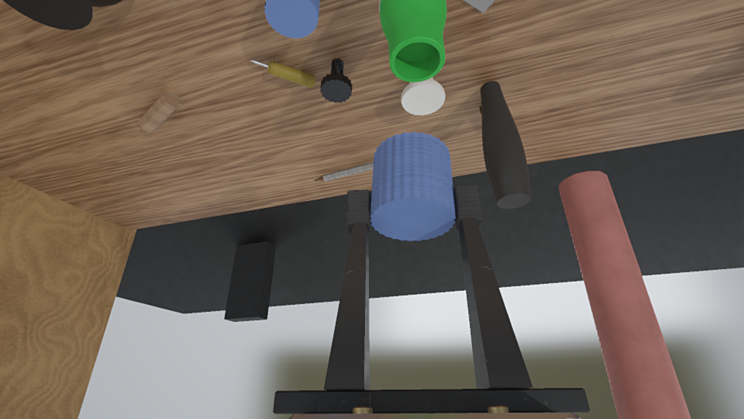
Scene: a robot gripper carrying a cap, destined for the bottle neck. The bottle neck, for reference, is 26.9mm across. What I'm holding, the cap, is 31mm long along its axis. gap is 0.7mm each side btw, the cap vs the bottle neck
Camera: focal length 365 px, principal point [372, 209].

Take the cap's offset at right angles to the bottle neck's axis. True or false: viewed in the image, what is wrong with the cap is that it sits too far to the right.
False

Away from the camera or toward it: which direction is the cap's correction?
Toward the camera.

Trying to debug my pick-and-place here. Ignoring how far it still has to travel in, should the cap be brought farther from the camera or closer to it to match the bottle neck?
Closer

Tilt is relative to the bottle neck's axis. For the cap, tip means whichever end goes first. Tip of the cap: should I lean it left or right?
Left.

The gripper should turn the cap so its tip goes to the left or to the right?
So the tip goes to the left.

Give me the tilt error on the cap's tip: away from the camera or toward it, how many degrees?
Away from the camera, 6°
